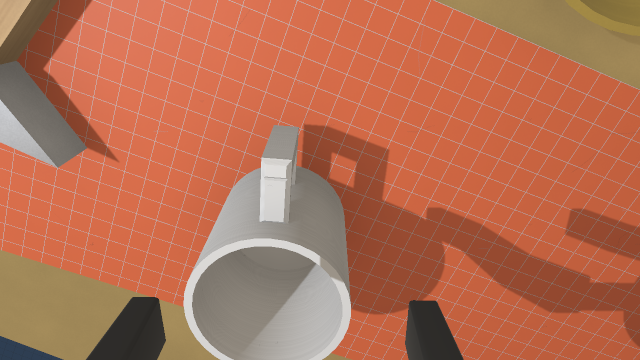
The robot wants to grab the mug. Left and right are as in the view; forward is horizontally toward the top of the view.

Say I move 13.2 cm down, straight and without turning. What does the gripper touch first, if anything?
Nothing

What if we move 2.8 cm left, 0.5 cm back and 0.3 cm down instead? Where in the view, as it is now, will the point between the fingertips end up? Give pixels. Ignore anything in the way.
(181, 328)

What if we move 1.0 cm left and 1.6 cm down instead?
(255, 282)

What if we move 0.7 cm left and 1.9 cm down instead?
(264, 277)
